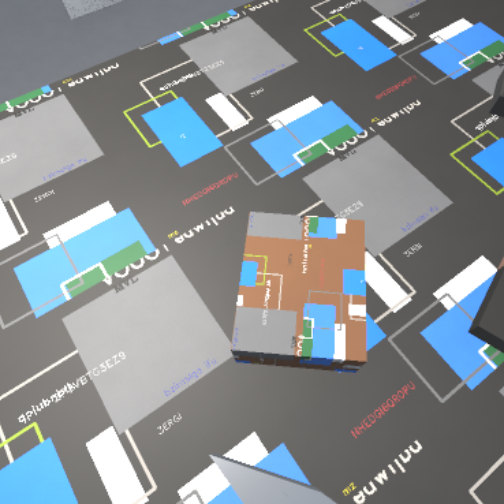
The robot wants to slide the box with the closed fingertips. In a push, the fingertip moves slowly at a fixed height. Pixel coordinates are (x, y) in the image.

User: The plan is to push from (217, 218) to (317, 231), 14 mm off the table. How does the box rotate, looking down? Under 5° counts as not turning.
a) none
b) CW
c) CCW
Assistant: b
